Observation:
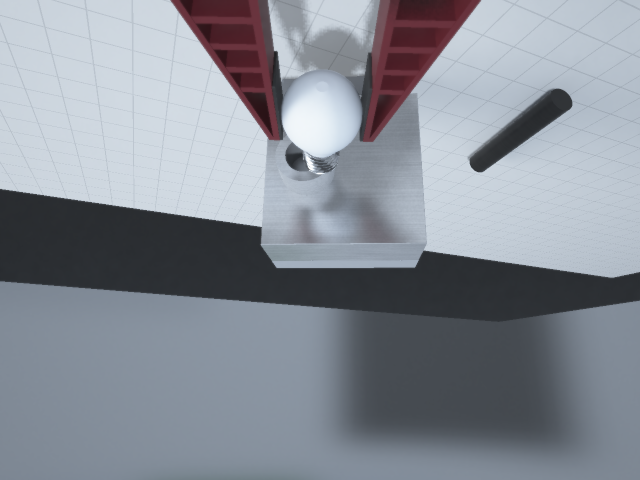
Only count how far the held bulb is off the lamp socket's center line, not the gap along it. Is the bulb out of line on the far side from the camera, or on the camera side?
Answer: On the camera side, 4 mm.
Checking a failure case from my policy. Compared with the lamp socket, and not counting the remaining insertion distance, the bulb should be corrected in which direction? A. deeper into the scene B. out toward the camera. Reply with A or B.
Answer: A
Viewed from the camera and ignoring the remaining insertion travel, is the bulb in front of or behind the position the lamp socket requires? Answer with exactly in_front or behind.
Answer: in_front
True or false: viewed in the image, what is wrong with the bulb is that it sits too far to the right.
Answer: True
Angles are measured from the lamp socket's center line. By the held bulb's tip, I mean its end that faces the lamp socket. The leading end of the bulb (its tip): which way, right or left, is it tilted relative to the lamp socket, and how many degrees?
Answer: Left, 5.0°
